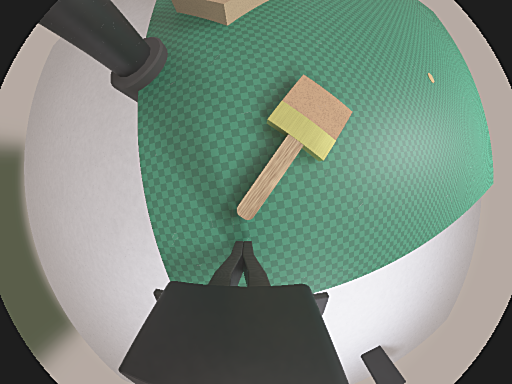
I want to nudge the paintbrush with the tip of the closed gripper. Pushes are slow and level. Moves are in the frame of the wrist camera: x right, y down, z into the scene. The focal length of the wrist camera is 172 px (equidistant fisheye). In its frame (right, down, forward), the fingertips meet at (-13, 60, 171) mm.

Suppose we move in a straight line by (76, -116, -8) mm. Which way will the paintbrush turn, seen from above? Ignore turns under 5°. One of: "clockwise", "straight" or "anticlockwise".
anticlockwise

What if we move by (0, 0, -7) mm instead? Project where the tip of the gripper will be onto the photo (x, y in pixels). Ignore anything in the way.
(243, 252)
